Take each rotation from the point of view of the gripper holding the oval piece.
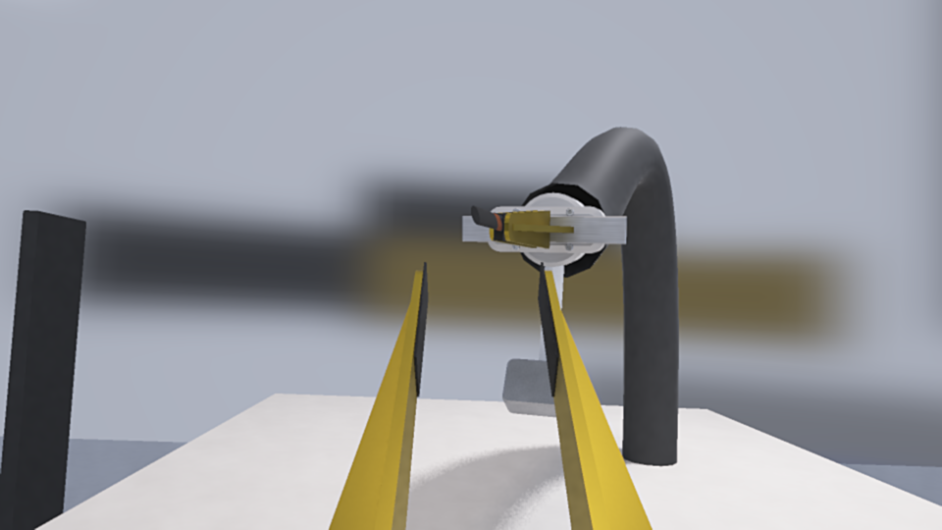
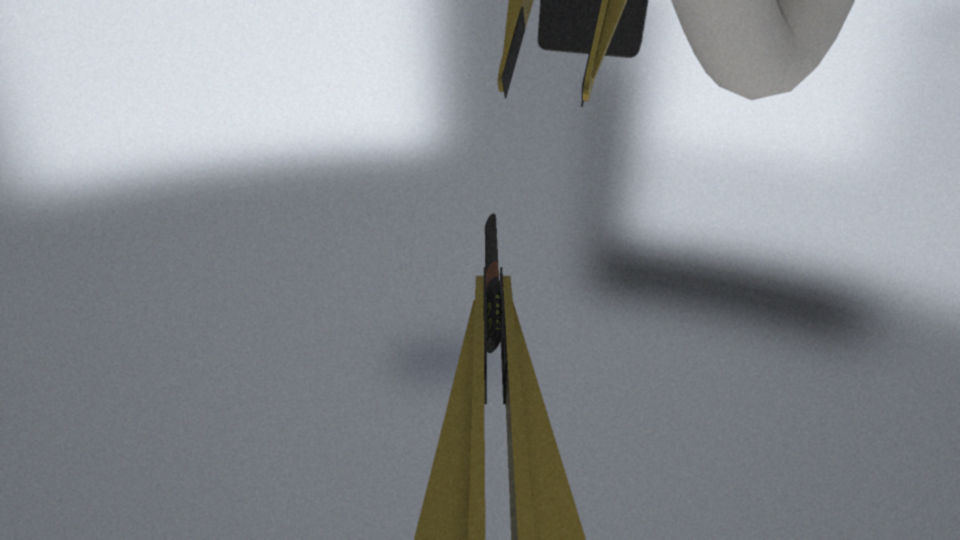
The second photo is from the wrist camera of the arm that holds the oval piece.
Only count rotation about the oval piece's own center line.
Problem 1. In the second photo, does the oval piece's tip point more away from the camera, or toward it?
Away
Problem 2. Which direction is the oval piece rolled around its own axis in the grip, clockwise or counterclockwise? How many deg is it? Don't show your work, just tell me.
Clockwise, 18 degrees
